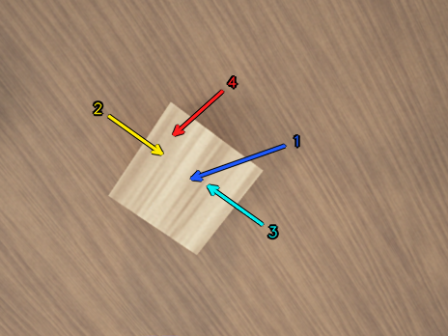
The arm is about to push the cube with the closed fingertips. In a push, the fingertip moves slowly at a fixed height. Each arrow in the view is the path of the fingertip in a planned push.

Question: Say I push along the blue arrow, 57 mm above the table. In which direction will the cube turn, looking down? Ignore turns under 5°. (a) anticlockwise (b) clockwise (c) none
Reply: b
